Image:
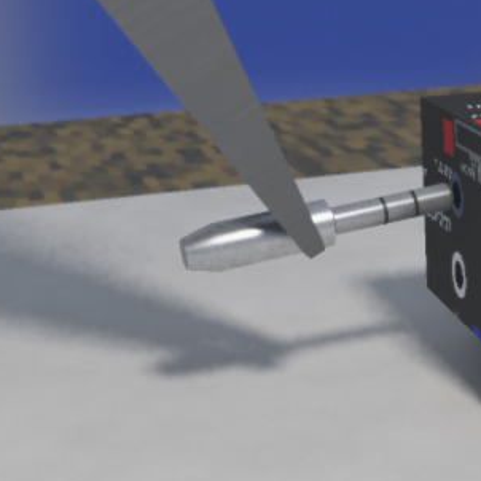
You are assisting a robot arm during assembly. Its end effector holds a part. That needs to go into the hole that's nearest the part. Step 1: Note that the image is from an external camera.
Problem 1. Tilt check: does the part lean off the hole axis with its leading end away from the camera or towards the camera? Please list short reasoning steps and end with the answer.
If it were straight, the part would be seen about 74° from end-on
It's seen about 70° from end-on
Its back end leans 74 - 70 = 4° towards the camera, so its leading end points away from the camera
So: away
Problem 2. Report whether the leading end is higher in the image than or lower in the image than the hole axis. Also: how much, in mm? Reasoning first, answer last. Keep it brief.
Leading end at (450, 195), hole at (456, 195)
Gap along the axis ≈ 1.6 mm
Pushed straight in, it lands at (456, 194)
Its miss has a component of 0.1 px up in the image
Scale that way ≈ 4.32 px/mm
Offset = 0.1 / 4.32 = 0.0 mm
So: 0.0 mm
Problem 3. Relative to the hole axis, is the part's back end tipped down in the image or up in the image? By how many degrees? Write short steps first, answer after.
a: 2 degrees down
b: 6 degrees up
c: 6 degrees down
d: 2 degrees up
Leading end at (450, 195)
50 mm back along its center line: (241, 241)
If it were straight, that would be at (235, 216)
The difference has a component of 25.5 px down in the image
At about 4.52 px/mm, that's 25.5 / 4.52 = 5.6 mm
Its back end leans asin(5.6 / 50) = 6° that way, so its leading end points up in the image
So: c
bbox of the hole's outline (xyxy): [452, 180, 460, 209]
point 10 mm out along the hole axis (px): (415, 199)
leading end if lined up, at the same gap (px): (450, 195)
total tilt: 8 degrees
